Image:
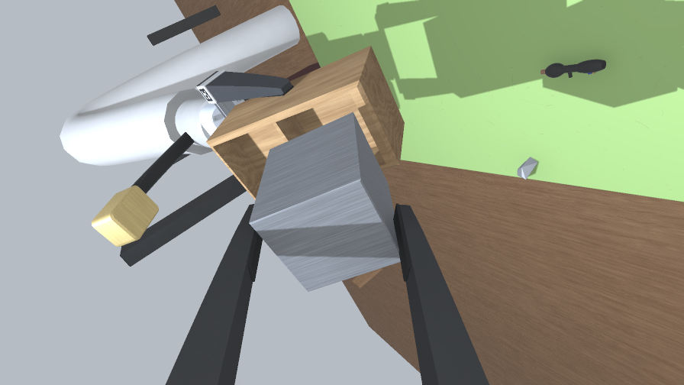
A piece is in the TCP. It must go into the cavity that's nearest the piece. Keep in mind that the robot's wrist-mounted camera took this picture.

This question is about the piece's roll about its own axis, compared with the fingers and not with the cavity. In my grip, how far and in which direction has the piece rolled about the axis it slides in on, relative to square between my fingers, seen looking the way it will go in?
27° counterclockwise
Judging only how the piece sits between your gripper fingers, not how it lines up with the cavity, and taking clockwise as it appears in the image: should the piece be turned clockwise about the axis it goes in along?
Yes
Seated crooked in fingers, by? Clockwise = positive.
-27°
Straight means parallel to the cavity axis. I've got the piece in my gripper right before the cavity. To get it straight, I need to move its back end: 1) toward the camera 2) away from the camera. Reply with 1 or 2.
2
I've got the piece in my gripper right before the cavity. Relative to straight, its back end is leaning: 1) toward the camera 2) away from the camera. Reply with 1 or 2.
1
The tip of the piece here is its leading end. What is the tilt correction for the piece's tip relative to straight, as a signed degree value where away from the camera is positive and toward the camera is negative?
-9°
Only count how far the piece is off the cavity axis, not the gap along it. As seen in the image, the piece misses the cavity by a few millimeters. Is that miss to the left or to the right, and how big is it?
To the right, 4.2 mm
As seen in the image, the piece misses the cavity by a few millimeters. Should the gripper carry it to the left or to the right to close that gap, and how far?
To the left, 4.2 mm
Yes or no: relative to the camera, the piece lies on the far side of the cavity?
No
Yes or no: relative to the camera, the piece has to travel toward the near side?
No
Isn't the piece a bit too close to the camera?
Yes
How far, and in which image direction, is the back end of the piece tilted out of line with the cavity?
10° to the right
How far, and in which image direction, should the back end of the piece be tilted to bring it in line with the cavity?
10° to the left
